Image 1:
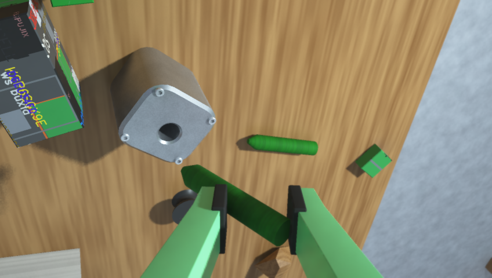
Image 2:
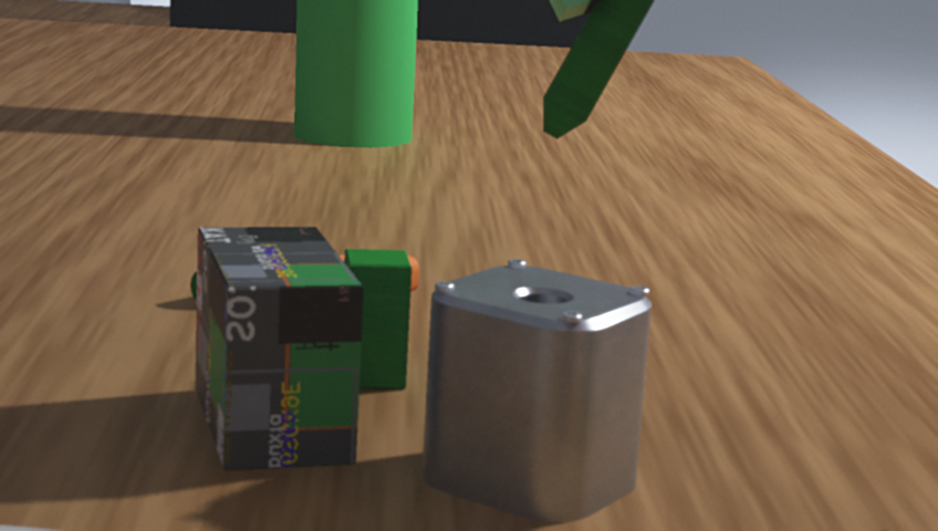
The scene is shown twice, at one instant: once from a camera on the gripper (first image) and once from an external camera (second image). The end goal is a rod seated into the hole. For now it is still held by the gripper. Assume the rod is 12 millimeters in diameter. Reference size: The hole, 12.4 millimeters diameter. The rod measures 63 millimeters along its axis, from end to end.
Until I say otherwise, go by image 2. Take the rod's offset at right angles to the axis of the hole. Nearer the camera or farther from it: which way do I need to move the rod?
Nearer the camera.
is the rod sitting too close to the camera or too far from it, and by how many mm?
too far from the camera, 5.3 mm
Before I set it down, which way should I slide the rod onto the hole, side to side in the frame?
Right
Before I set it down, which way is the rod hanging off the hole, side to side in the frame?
Left
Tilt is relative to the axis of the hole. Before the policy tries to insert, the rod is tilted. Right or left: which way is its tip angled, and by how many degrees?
Left, 25 degrees
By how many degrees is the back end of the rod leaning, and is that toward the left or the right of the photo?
25°, toward the right.
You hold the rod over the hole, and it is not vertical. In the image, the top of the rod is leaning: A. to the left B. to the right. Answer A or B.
B
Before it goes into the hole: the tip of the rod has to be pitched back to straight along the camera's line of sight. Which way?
Away from the lens
